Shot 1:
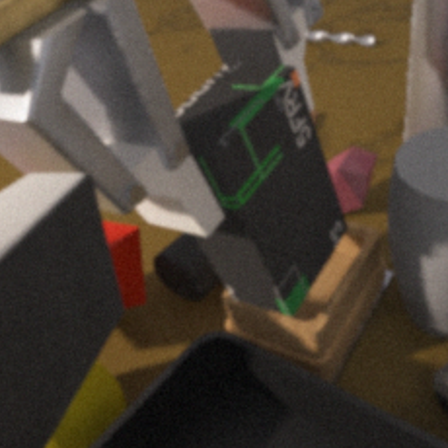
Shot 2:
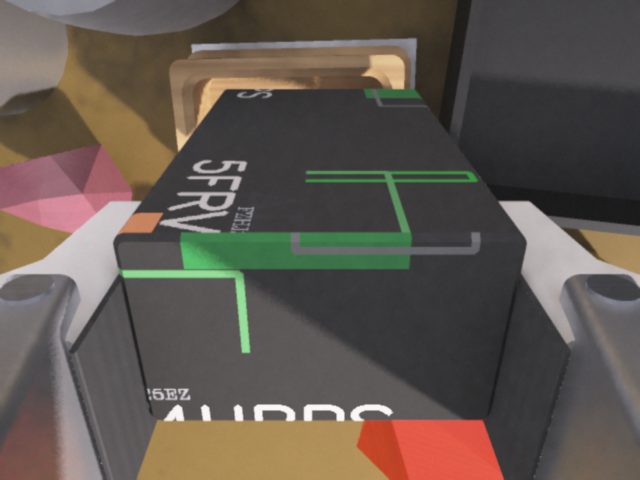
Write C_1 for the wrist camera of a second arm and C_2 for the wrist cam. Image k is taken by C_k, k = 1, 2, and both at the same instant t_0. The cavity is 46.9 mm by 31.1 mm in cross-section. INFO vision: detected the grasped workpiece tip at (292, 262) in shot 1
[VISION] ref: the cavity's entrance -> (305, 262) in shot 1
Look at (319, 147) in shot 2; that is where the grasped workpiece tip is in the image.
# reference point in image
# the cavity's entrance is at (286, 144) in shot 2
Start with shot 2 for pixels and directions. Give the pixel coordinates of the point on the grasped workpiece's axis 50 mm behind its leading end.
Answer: (319, 259)

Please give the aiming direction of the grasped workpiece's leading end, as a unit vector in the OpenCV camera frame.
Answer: [0.00, -0.47, 0.88]

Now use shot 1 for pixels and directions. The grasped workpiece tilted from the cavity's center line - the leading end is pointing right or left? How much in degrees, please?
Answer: right, 10.6 degrees

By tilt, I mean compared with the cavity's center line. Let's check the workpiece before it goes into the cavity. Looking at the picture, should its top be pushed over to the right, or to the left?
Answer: Right

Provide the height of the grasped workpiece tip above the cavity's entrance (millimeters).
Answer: 8.9 mm

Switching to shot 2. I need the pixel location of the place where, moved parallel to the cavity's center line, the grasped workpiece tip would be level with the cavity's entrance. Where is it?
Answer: (324, 140)

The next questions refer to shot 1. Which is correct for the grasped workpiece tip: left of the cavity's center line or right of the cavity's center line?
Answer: left

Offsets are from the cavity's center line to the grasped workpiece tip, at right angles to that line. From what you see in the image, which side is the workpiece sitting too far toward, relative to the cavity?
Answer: The left

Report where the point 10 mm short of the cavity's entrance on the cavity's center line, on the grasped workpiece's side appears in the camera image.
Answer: (302, 243)

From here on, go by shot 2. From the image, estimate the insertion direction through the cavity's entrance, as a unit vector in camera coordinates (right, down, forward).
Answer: [0.13, -0.35, 0.93]

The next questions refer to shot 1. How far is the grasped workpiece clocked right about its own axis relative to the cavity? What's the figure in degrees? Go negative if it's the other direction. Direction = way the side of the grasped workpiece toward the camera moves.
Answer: -1.8

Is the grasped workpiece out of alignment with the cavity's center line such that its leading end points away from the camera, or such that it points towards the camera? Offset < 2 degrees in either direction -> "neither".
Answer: neither

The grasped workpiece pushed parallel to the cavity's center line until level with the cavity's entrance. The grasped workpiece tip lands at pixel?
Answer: (295, 279)

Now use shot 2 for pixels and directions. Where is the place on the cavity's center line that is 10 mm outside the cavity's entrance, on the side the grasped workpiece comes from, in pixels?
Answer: (278, 151)

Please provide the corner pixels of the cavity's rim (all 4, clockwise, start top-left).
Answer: (187, 79), (384, 75), (381, 206), (201, 203)

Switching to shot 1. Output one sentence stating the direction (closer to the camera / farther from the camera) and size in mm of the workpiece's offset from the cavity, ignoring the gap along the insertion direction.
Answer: The workpiece is 8.2 mm closer to the camera.

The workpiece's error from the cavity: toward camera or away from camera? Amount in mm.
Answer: Toward camera, 8.2 mm.

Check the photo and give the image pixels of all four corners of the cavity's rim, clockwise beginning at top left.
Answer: (299, 215), (367, 234), (312, 320), (236, 293)

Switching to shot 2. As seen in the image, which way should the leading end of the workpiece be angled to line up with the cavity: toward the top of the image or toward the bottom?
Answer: bottom

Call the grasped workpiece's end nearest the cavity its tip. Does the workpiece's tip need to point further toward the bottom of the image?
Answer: Yes
